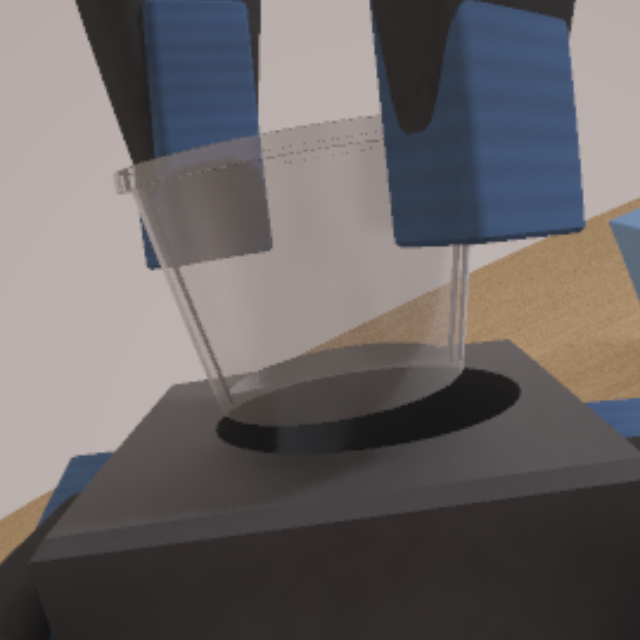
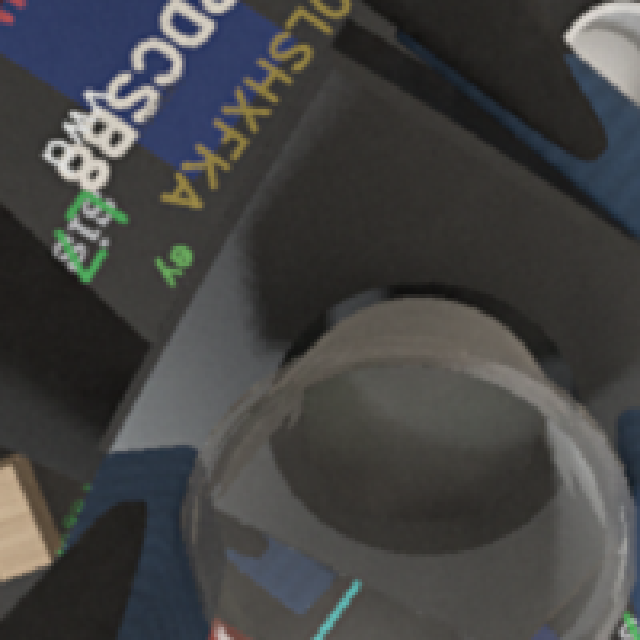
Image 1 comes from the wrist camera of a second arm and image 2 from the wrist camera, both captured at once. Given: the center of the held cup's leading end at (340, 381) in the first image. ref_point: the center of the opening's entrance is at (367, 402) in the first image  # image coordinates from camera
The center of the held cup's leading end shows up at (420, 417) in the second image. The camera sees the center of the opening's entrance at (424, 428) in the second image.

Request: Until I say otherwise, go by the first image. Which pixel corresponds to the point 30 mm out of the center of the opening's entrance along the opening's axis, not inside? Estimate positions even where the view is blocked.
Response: (333, 133)
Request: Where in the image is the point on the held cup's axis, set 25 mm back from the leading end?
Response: (302, 151)
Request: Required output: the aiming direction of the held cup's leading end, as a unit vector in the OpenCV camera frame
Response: [0.14, 0.90, 0.41]
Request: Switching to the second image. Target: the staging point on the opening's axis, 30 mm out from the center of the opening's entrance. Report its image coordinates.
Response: (418, 605)
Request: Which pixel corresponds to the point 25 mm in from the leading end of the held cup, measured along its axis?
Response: (408, 550)
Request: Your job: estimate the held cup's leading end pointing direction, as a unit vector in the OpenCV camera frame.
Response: [0.00, -0.56, 0.83]
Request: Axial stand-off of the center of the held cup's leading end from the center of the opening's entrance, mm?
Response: 3 mm
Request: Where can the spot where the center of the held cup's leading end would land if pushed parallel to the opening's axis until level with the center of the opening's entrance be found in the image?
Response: (421, 402)
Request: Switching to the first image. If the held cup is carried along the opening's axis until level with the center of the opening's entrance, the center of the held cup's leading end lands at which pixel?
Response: (344, 410)
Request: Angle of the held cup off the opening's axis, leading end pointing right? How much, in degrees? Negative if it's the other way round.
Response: 2
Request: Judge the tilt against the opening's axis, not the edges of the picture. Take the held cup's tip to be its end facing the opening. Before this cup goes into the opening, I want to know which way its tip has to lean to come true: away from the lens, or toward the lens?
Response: Toward the lens
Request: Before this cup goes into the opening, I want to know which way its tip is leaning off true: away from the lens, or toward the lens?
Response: Away from the lens
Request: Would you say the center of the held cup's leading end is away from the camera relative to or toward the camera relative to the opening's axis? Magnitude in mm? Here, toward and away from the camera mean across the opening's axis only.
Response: Toward, 2 mm
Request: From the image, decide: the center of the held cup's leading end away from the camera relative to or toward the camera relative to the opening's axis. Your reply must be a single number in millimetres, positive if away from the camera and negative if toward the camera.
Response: -2
